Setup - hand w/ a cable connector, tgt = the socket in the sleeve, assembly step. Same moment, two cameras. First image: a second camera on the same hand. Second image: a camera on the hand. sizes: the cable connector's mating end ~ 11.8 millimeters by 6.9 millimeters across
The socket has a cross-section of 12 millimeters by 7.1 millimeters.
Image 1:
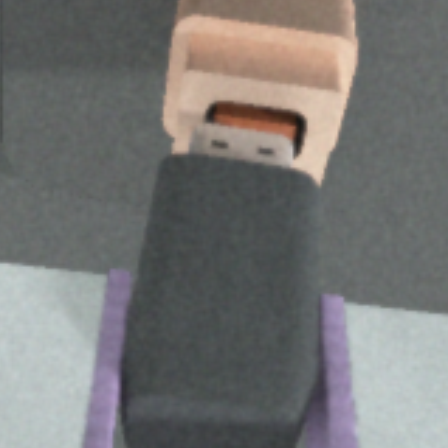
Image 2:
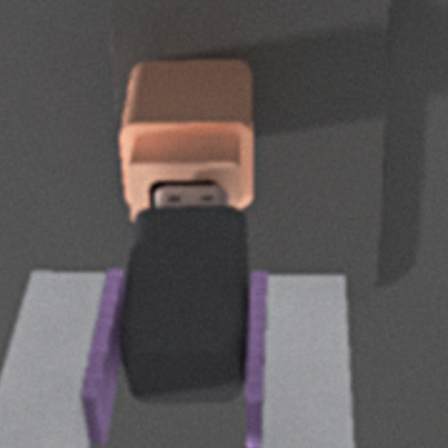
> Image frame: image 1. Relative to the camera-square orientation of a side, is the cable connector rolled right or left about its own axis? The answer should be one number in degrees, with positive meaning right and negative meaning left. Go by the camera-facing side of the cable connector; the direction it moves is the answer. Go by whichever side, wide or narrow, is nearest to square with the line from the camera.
4
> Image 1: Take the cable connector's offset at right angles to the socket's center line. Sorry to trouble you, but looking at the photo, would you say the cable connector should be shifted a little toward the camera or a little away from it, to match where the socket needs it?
toward
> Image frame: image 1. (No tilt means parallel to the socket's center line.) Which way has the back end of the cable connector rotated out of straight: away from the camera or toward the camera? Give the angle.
Away from the camera, 2°
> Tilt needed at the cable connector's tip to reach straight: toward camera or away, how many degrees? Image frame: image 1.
Away, 2°
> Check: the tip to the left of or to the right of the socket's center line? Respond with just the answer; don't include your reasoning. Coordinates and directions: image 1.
Left
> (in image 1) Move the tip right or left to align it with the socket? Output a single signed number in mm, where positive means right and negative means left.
1.5
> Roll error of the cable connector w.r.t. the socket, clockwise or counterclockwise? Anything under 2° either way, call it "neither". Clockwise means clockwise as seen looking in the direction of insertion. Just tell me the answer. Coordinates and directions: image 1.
neither
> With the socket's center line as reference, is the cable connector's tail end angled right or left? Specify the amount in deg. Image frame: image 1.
1° left
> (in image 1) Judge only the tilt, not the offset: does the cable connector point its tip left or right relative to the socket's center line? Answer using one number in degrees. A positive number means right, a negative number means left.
1
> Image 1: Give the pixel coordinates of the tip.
[239, 152]
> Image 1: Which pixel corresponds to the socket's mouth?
[254, 131]
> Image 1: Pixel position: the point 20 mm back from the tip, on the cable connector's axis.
[228, 265]
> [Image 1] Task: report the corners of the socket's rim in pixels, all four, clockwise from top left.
[207, 97], [311, 112], [299, 164], [199, 149]
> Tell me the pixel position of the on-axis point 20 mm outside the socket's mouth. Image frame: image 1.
[247, 235]
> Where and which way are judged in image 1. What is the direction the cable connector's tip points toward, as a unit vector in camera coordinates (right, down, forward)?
[0.10, -0.70, 0.70]
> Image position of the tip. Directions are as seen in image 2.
[192, 203]
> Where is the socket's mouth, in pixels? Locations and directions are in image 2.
[185, 198]
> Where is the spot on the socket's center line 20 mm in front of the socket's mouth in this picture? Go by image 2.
[179, 272]
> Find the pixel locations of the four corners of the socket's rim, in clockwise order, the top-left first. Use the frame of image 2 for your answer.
[147, 180], [220, 179], [222, 215], [150, 216]
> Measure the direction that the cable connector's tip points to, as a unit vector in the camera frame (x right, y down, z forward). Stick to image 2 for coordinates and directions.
[-0.05, -0.43, 0.90]
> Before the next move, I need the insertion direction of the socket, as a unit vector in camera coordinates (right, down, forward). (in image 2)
[-0.04, -0.46, 0.89]
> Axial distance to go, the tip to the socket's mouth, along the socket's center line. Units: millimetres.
3.2 mm
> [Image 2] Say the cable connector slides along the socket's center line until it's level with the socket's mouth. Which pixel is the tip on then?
[193, 192]
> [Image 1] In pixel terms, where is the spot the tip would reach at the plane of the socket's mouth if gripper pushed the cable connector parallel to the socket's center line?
[241, 137]
